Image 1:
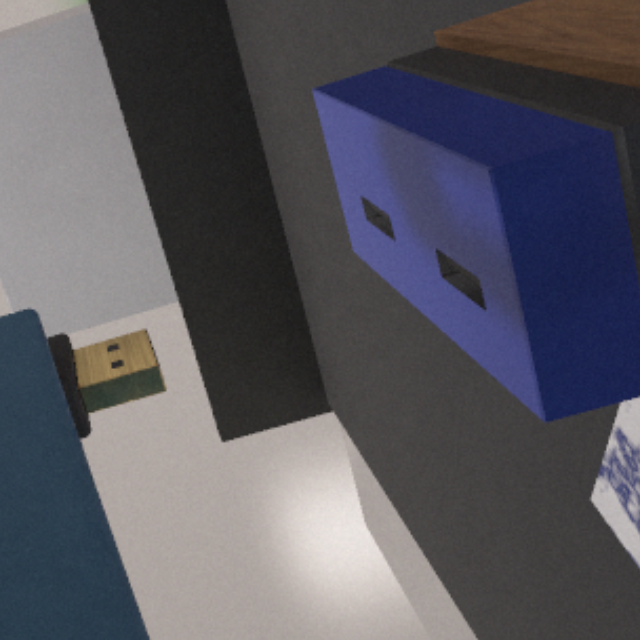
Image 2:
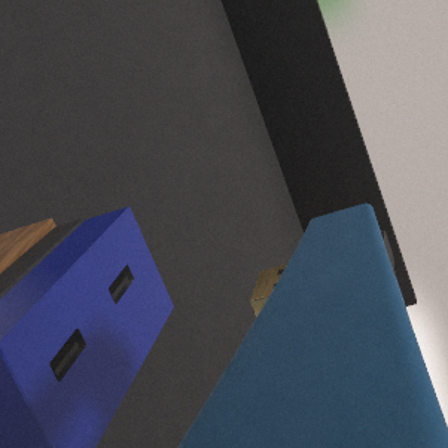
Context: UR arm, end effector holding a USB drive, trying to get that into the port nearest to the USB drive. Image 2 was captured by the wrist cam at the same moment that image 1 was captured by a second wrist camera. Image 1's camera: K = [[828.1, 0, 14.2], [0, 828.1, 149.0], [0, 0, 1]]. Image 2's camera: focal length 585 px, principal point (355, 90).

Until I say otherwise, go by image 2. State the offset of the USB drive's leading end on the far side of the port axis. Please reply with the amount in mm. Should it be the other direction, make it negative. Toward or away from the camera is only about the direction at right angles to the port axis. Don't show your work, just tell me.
1.8
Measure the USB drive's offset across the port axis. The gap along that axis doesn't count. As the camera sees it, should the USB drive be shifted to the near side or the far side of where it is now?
the near side
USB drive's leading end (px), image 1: (156, 358)
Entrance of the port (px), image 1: (459, 277)
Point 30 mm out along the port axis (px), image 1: (251, 338)
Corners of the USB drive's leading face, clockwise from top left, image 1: (146, 327), (159, 364), (167, 392), (154, 353)
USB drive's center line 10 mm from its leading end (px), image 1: (91, 377)
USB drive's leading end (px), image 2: (258, 294)
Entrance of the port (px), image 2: (68, 353)
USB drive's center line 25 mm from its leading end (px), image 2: (369, 264)
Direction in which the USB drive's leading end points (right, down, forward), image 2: [-0.95, 0.29, 0.10]
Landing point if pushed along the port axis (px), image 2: (73, 347)
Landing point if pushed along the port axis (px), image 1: (452, 272)
